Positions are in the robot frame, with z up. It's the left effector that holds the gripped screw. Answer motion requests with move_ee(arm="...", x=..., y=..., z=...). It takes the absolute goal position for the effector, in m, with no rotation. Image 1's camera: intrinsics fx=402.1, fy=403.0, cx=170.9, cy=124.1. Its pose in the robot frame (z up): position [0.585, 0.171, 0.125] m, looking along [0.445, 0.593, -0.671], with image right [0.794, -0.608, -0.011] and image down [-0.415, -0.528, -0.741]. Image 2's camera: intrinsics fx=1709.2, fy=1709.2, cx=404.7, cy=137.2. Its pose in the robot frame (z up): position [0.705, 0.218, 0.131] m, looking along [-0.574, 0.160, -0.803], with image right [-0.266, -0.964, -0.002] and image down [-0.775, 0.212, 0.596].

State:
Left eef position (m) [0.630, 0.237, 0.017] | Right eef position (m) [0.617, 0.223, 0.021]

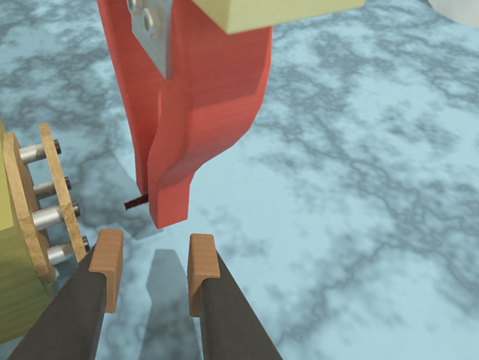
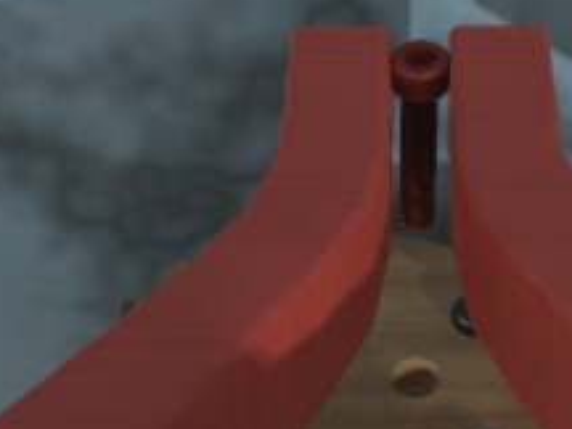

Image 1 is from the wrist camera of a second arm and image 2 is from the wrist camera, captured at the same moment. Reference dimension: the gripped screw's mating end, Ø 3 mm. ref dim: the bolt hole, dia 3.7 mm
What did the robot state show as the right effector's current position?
[0.617, 0.223, 0.021]
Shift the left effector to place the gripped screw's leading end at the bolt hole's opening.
move_ee(arm="left", x=0.616, y=0.241, z=0.020)
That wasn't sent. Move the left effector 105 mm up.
move_ee(arm="left", x=0.630, y=0.237, z=0.122)
